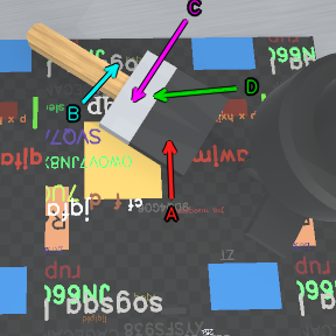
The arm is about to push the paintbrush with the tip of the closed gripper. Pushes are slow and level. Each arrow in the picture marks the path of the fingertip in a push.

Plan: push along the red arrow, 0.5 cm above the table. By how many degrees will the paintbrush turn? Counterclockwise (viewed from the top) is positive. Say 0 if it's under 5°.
13
